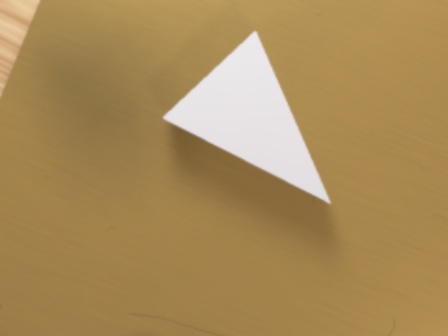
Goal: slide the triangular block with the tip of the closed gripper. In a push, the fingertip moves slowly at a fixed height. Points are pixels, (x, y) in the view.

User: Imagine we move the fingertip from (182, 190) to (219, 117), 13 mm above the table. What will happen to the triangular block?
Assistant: It slides, and turns clockwise by about 30° (seen from above).
